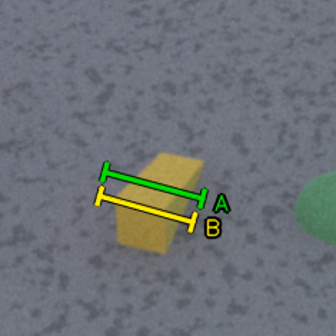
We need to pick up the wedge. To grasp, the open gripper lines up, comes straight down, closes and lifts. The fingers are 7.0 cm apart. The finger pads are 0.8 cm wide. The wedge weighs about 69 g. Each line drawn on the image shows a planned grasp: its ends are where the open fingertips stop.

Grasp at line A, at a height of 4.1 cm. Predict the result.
The fingers miss it, and close on air.
